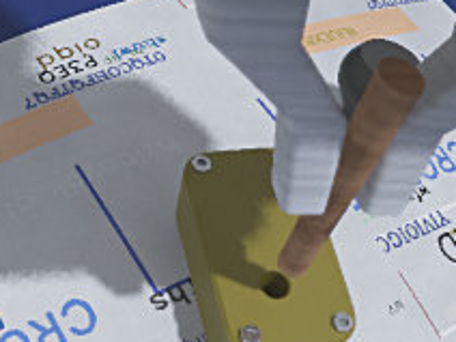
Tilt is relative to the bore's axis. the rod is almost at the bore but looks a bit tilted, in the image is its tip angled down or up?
its tip is angled up.

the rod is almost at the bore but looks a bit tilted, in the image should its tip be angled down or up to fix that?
its tip should be angled down.

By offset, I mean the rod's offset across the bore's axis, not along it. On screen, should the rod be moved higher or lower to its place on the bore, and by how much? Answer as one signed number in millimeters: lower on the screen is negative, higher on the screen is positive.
+1.4 mm

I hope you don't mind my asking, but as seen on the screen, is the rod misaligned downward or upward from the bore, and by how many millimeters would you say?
Downward, 1.4 mm

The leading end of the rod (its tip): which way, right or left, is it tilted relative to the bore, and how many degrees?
Right, 2°

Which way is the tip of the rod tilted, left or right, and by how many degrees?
Right, 2 degrees
